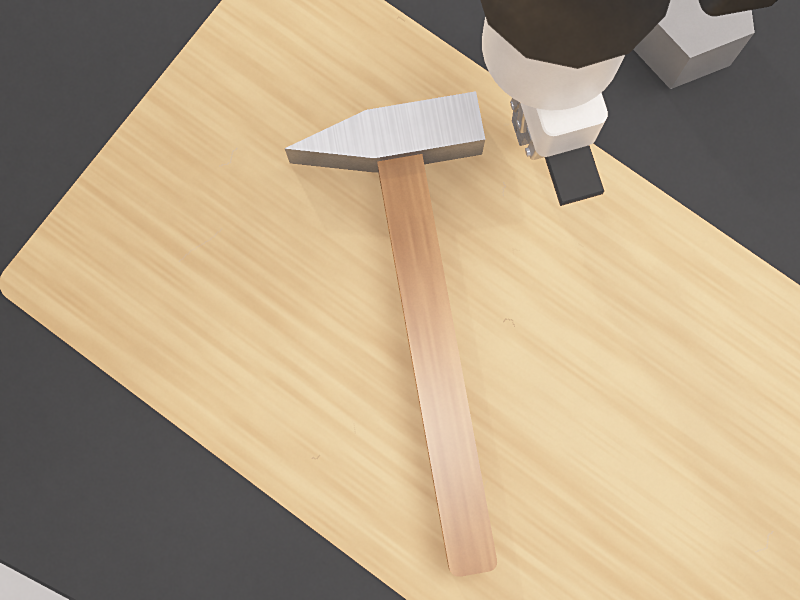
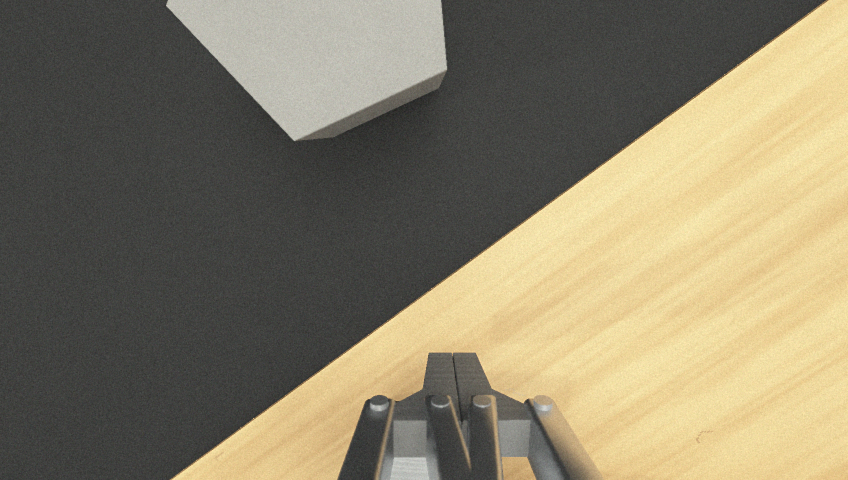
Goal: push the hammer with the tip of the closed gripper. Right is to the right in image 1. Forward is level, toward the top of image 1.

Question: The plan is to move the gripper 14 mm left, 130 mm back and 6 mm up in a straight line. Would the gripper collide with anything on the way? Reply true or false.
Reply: false
